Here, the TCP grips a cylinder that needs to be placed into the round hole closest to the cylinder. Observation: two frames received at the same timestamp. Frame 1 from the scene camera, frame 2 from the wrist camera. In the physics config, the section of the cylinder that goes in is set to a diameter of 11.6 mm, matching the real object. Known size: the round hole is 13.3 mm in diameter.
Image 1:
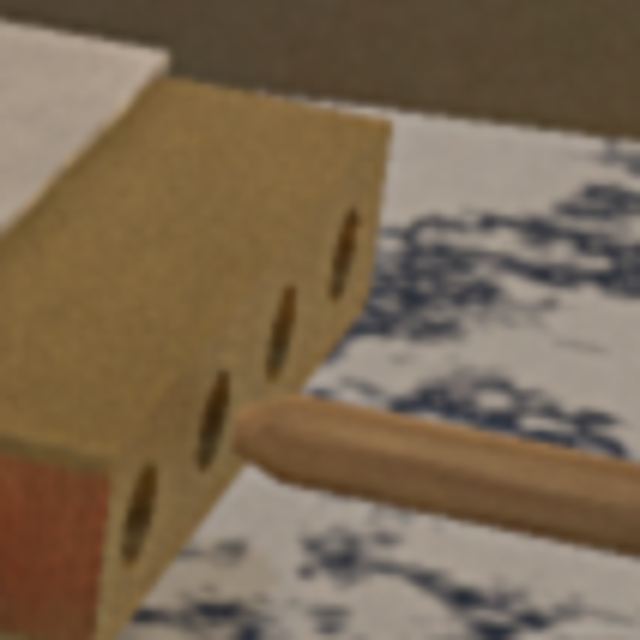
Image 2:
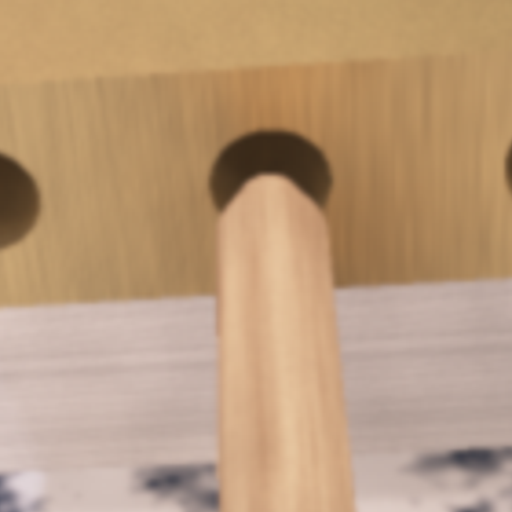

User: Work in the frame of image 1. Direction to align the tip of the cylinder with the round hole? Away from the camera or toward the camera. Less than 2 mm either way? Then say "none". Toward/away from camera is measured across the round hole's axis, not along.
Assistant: none
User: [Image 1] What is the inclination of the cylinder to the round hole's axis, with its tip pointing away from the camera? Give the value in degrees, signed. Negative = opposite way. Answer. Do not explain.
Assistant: 0
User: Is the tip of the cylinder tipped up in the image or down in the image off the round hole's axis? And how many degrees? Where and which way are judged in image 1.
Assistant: 0°
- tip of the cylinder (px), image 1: (238, 428)
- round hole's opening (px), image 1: (213, 421)
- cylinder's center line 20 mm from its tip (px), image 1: (393, 460)
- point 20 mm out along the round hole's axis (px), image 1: (367, 453)
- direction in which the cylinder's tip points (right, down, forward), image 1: [-0.93, -0.24, 0.26]
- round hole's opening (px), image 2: (270, 182)
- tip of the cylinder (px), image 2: (269, 200)
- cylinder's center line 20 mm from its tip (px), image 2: (275, 310)
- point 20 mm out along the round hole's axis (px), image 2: (276, 289)
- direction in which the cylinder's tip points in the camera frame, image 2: [0.02, -0.61, 0.79]
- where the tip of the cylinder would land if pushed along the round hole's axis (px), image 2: (268, 183)
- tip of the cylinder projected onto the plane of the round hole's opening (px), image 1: (212, 422)
